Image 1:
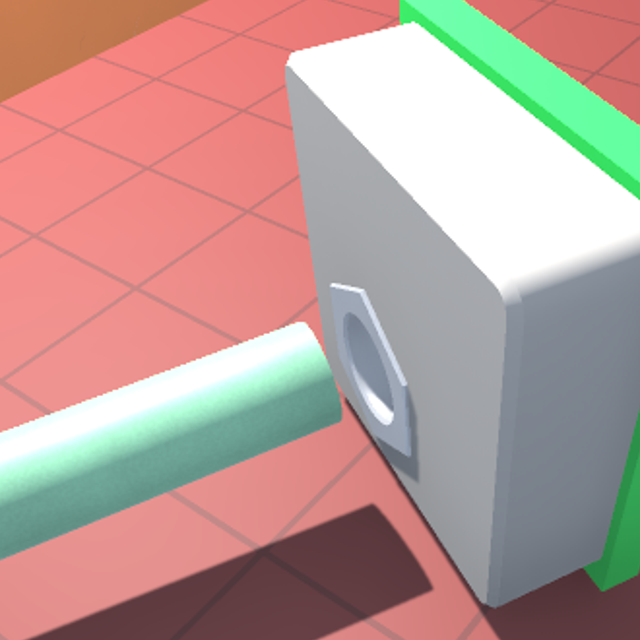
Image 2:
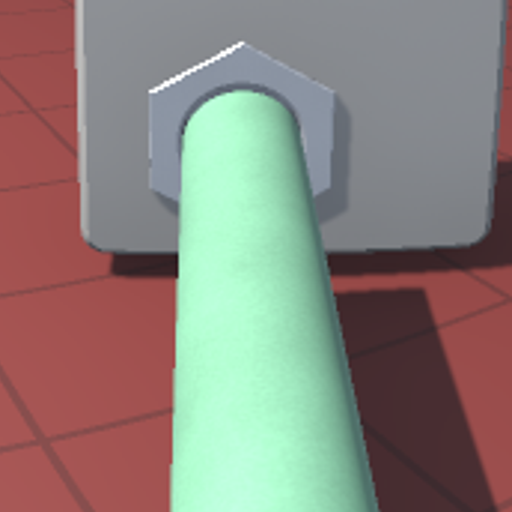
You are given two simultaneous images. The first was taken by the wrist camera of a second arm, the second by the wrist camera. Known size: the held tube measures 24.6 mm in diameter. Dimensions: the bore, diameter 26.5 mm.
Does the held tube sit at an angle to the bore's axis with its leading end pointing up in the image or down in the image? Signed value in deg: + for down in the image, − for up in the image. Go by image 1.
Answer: -1
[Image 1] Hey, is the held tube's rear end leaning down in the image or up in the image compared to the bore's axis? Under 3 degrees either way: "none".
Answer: none
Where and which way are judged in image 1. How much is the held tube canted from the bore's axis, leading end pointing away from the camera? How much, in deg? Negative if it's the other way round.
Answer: -1
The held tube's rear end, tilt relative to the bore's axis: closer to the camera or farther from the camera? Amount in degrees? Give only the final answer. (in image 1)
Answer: farther, 1 degree
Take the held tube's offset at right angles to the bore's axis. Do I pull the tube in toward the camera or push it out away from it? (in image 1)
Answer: Push it out away from the camera, 3 mm.
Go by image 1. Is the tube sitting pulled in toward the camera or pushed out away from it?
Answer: Pulled in toward the camera, 3 mm.
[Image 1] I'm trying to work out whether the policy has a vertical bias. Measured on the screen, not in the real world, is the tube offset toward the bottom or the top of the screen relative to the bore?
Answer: Top
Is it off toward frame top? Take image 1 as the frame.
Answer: Yes
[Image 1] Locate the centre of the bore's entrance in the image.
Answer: (367, 369)
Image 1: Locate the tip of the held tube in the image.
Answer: (320, 372)
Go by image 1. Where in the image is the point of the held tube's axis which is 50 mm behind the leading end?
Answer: (109, 454)
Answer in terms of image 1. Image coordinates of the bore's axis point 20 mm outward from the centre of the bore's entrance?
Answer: (289, 398)
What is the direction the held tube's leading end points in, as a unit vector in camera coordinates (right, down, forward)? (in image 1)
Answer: [0.89, -0.39, 0.23]
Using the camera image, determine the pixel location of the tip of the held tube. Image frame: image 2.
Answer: (242, 145)
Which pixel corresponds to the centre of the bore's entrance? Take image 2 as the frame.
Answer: (241, 142)
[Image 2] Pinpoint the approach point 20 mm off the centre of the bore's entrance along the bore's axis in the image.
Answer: (244, 180)
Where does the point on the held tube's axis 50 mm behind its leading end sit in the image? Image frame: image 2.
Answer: (252, 267)
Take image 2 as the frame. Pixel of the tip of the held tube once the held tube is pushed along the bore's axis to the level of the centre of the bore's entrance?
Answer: (240, 125)
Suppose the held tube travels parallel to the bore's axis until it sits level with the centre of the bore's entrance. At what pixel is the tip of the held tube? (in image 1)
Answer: (365, 355)
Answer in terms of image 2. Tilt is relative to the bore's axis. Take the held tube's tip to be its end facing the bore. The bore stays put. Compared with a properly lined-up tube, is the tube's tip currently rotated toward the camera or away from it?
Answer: The tip is rotated 2° toward the camera.
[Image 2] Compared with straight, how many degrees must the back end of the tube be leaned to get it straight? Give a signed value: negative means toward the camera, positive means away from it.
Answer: -2°
